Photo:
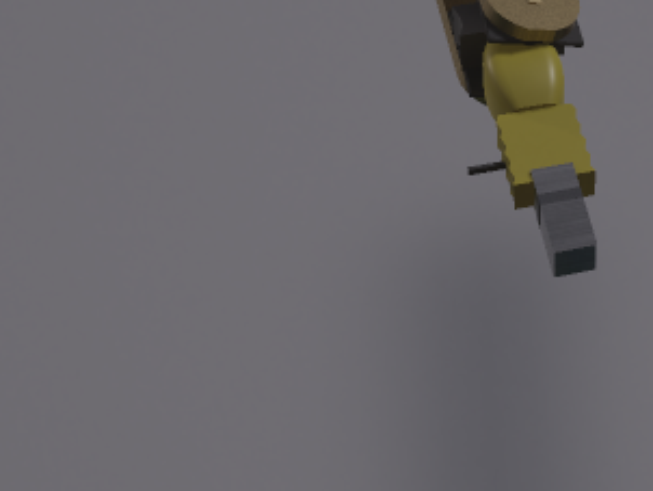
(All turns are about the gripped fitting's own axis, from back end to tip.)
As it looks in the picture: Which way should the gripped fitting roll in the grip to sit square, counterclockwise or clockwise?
clockwise
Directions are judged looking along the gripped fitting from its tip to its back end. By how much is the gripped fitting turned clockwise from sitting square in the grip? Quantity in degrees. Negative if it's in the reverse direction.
-16.2
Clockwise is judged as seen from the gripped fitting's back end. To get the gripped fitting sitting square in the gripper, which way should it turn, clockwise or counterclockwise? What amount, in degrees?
counterclockwise, 16.2°
